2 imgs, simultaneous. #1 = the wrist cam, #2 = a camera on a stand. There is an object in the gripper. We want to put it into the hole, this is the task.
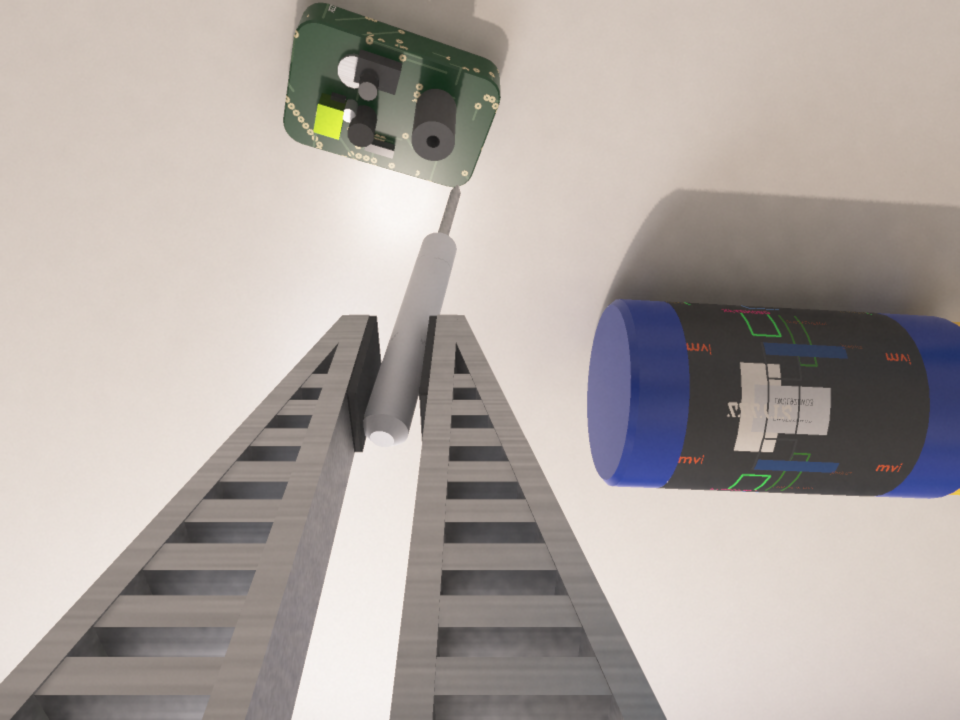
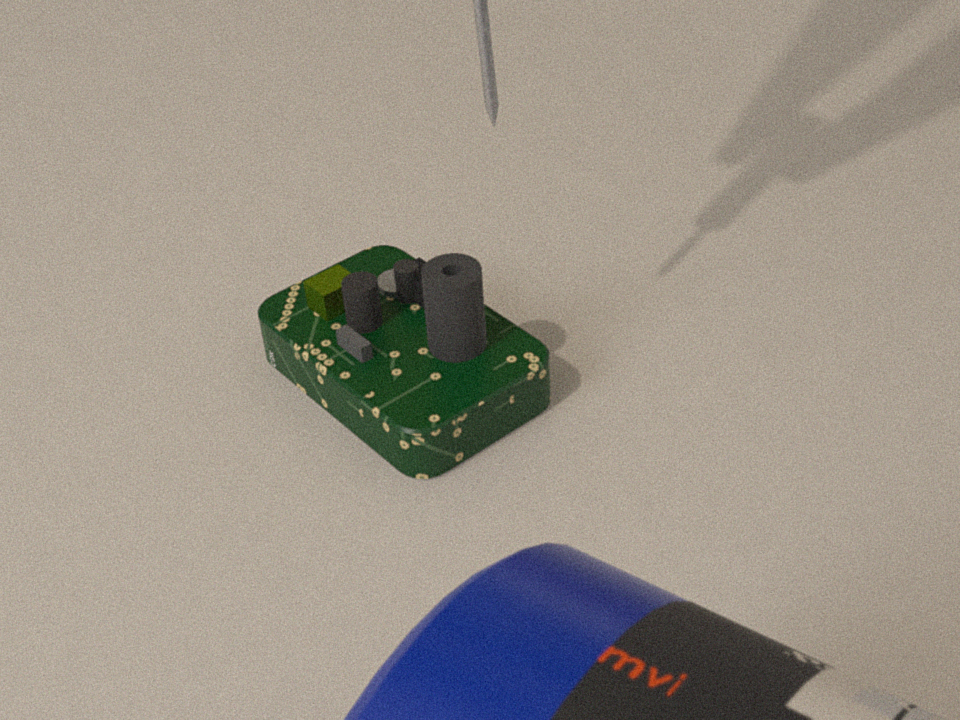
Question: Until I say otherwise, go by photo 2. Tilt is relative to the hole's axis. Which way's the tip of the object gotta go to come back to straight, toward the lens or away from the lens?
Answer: Away

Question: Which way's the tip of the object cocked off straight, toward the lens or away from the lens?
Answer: Toward

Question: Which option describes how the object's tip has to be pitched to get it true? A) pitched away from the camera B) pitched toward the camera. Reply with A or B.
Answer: A

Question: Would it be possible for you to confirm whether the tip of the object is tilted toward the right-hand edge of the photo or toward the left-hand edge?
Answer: It is tilted toward the right-hand edge.

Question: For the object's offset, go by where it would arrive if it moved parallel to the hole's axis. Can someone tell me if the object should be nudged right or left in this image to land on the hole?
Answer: It should be nudged left.

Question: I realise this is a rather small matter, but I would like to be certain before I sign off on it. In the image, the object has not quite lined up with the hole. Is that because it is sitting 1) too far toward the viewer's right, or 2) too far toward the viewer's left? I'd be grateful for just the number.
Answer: 1

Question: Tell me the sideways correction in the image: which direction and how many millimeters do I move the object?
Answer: Left, 8.4 mm

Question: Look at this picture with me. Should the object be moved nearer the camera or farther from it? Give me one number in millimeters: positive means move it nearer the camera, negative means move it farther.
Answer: +0.9 mm

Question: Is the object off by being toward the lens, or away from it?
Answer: Away from the lens, 0.9 mm.
